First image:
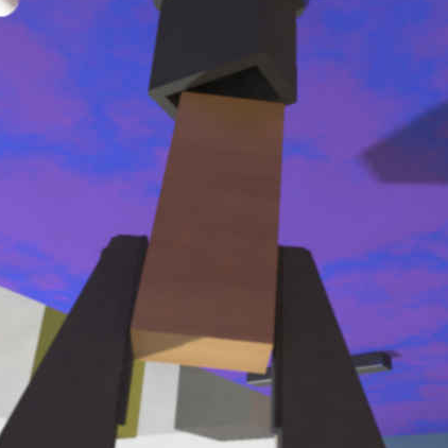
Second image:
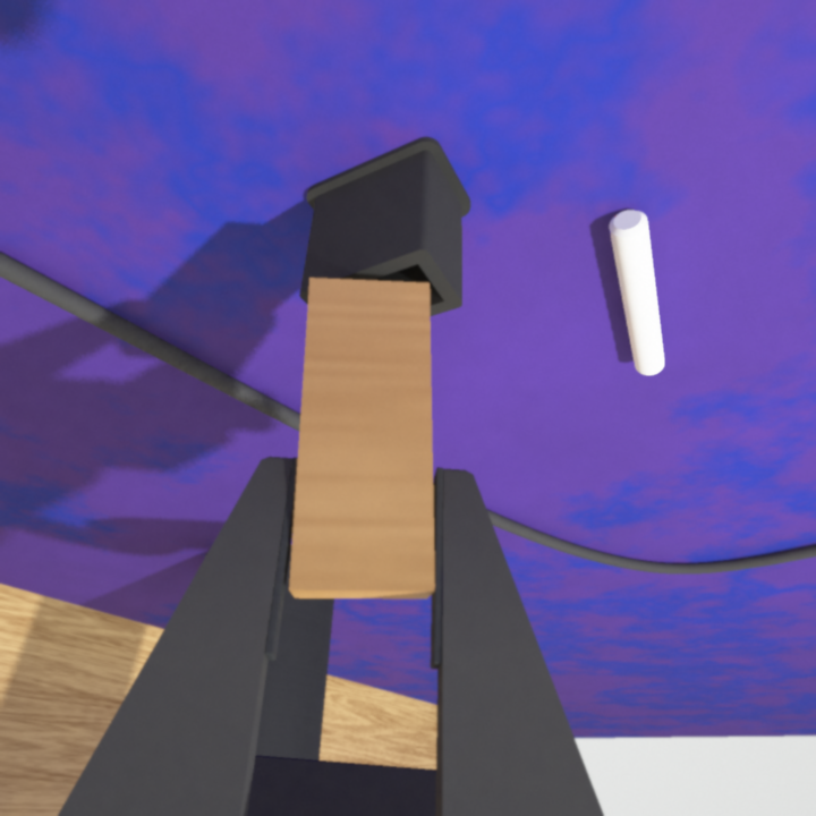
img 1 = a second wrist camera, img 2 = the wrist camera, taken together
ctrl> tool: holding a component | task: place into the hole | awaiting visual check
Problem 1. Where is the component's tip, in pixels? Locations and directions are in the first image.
(231, 116)

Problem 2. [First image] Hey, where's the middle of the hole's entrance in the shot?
(222, 97)

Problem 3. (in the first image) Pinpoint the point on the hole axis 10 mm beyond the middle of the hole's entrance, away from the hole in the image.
(220, 133)

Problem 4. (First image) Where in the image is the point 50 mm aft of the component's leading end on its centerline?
(205, 313)

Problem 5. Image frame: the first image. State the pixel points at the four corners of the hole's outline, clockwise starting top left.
(164, 96), (256, 65), (280, 98), (193, 125)

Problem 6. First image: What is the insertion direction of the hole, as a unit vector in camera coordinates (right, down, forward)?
[0.03, -0.86, 0.51]

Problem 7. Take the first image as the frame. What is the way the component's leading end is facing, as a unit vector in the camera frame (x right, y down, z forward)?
[0.07, -0.76, 0.64]

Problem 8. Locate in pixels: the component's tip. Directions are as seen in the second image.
(369, 296)

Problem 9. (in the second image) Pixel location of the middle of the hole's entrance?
(381, 299)

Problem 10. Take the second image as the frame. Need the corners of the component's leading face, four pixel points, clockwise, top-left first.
(309, 277), (429, 283), (423, 313), (312, 309)

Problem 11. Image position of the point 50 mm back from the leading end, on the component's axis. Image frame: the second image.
(363, 550)

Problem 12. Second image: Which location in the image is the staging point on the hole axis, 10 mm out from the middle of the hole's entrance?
(378, 338)

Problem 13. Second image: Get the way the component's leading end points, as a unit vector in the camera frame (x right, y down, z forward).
[0.00, -0.92, 0.38]

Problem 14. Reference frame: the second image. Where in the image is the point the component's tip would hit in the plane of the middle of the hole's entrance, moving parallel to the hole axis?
(370, 287)

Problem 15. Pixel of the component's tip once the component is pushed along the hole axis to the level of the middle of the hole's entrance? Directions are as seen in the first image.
(232, 108)

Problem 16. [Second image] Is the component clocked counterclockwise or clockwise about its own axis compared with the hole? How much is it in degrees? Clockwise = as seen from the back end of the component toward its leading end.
clockwise, 33°

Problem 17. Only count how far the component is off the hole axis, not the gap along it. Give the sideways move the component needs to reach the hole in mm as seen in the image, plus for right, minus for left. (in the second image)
+2.4 mm

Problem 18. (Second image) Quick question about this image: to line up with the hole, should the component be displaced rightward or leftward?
It should be displaced rightward.

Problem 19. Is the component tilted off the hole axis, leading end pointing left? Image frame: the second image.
yes

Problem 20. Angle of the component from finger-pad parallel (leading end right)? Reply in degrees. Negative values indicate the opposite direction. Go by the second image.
-3

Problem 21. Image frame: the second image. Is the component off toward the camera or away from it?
toward

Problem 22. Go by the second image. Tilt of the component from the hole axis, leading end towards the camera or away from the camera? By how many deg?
towards, 9°

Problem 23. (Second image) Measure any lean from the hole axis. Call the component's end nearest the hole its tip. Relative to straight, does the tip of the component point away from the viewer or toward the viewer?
toward

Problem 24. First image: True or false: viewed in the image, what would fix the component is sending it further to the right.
False

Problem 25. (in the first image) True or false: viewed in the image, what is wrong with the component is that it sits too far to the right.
True
